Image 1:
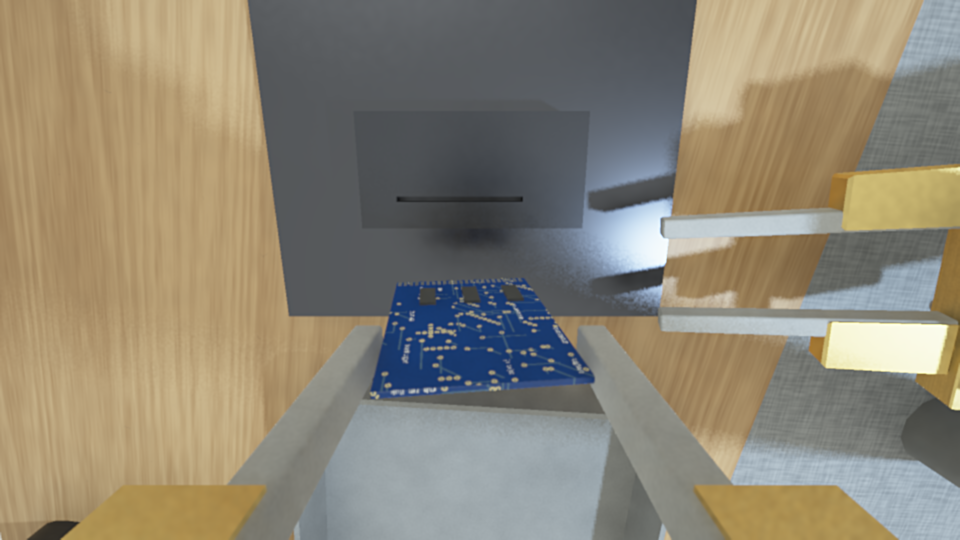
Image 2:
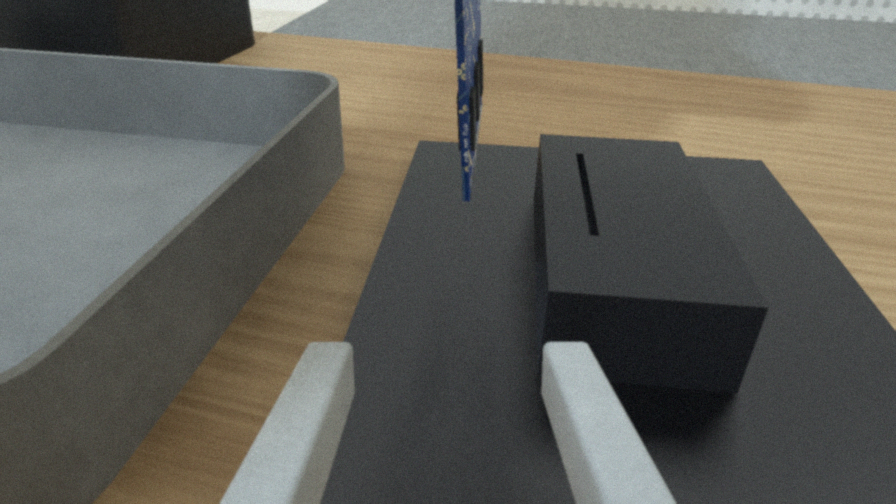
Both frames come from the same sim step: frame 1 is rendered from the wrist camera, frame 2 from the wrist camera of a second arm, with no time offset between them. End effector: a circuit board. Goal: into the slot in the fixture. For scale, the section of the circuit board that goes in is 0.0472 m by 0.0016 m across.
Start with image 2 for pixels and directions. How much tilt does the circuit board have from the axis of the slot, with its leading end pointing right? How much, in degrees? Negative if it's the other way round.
3

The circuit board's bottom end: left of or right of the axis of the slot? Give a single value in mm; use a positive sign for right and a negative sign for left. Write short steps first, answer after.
Leading end at (473,149), slot at (586,189)
Gap along the axis ≈ 9.6 mm
Pushed straight in, it lands at (472,183)
Its miss has a component of 114.1 px left
Scale that way ≈ 3.84 px/mm
Offset = 114.1 / 3.84 = 29.7 mm
So: -29.7

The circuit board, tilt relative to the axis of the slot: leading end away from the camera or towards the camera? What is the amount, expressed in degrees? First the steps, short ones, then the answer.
If it were straight, the circuit board would be seen about 67° from end-on
It's seen about 60° from end-on
Its back end leans 67 - 60 = 7° towards the camera, so its leading end points away from the camera
So: Away, 7°

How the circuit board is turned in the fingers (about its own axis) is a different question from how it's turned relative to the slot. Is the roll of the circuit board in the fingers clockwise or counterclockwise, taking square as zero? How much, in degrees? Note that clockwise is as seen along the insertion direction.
0°
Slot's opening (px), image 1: (459,199)
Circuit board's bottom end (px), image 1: (461,282)
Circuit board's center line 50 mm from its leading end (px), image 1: (477,347)
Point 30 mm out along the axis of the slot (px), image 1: (454,205)
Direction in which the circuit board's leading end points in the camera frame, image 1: [-0.12, -0.30, 0.95]
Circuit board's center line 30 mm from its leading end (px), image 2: (470,32)
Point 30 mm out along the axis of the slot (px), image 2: (603,74)
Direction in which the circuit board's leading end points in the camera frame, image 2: [0.05, 0.78, 0.63]
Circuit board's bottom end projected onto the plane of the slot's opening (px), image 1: (462,275)

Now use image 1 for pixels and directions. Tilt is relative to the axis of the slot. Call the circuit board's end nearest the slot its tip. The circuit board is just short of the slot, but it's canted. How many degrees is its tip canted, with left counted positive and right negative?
+7°

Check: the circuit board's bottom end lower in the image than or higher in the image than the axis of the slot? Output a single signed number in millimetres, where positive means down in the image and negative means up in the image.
29.8

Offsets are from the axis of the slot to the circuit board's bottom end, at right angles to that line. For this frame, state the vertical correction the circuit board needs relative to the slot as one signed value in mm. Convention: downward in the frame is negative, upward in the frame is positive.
+29.8 mm
